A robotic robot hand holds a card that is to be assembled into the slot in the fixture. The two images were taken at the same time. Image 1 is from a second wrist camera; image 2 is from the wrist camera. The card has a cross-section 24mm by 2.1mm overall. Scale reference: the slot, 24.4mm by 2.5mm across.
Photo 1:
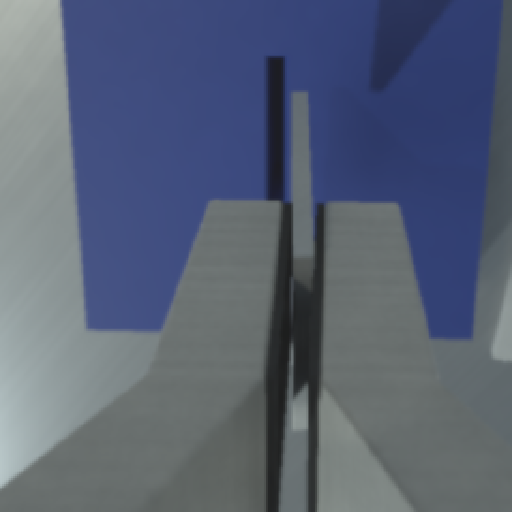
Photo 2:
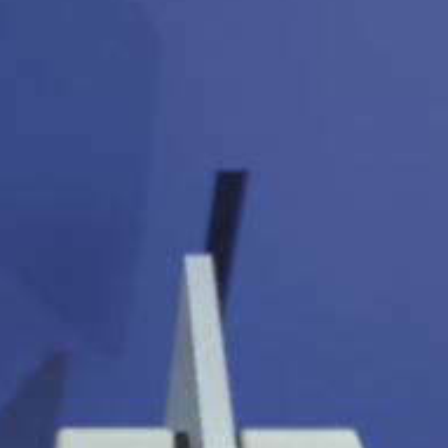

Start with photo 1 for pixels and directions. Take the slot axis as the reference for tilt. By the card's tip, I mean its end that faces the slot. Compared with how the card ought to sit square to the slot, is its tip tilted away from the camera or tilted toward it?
Toward it
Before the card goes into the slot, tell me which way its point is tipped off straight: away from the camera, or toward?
Toward
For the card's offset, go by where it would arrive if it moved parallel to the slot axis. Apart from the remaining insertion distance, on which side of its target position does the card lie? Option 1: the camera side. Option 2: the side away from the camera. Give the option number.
1
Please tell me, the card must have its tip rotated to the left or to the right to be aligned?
To the right.
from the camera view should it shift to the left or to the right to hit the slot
to the left
